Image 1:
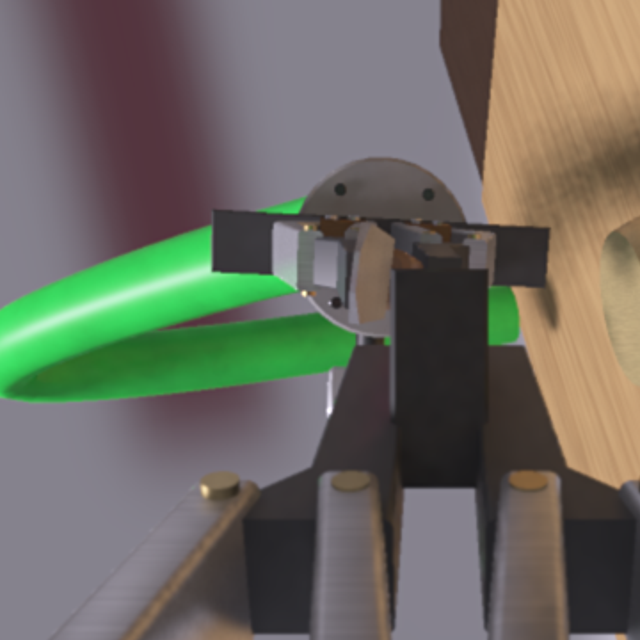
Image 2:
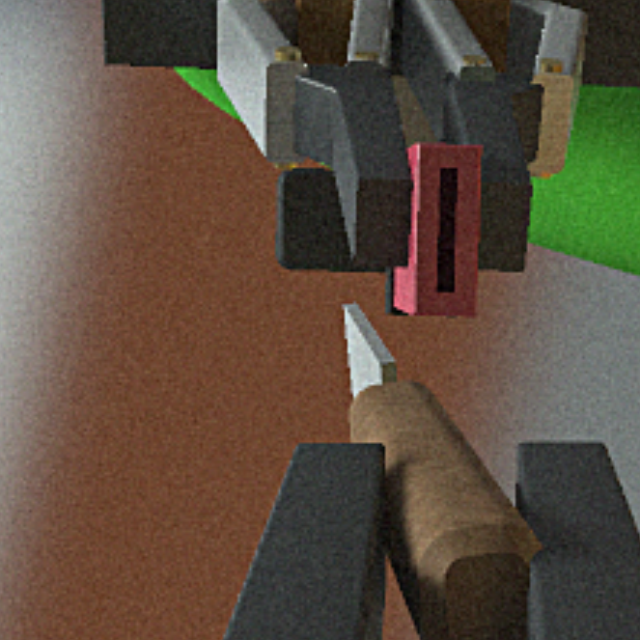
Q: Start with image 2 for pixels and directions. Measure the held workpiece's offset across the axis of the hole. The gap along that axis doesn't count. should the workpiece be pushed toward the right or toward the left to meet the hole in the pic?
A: toward the right

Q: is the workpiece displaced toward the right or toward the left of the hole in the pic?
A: toward the left

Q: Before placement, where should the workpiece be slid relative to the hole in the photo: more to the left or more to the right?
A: It should be slid more to the right.

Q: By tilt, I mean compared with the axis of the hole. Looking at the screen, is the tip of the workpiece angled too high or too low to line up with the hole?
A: Too high

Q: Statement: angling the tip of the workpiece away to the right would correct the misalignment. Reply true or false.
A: true

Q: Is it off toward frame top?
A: No

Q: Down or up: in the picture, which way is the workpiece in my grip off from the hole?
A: down

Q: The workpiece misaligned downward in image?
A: Yes

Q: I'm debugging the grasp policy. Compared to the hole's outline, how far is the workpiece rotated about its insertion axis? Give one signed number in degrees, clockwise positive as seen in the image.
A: -8°

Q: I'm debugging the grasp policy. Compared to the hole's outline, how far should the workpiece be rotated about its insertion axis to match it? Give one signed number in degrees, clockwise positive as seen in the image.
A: 8°

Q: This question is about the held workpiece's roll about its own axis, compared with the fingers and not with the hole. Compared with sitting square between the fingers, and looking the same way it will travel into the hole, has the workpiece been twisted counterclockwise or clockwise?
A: counterclockwise

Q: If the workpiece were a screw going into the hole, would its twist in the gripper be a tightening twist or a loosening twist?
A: It would be a loosening twist of 5 degrees.

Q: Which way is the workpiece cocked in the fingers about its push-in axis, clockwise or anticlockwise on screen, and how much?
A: anticlockwise, 5°
